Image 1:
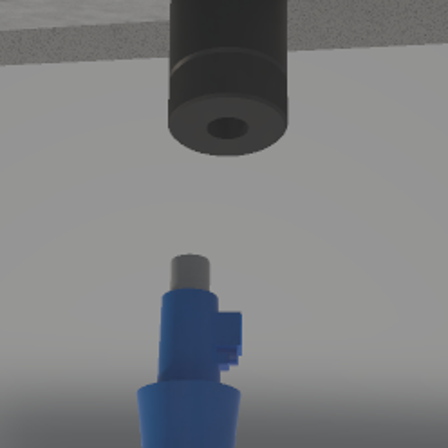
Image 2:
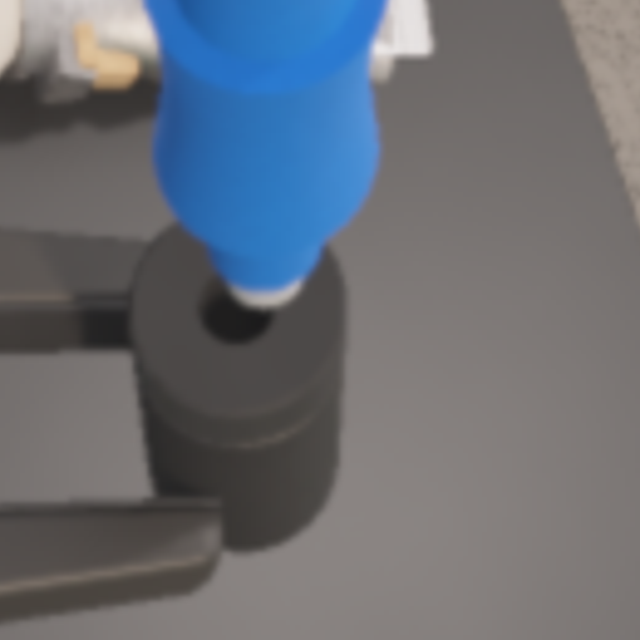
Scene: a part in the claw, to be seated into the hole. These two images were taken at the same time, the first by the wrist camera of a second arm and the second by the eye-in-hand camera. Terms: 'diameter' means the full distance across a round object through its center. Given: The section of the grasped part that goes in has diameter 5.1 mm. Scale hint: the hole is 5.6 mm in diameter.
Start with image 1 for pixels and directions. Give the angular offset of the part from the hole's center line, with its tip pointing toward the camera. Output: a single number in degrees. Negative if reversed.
0
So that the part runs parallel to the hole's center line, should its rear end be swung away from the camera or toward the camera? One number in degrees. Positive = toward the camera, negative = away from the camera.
0
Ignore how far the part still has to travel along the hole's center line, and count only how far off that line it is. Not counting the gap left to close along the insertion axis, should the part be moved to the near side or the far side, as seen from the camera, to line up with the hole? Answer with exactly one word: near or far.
near
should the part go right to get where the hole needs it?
yes
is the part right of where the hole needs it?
no
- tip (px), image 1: (190, 261)
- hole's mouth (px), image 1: (227, 128)
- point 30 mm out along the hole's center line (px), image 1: (226, 346)
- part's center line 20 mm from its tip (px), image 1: (188, 411)
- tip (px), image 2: (264, 269)
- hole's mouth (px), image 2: (237, 306)
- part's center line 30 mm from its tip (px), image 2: (265, 48)
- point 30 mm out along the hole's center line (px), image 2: (230, 116)
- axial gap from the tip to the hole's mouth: 1.80 cm
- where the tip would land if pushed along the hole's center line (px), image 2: (265, 369)
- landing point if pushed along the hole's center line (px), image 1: (192, 135)
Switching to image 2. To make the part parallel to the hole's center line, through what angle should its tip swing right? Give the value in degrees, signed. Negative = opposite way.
0
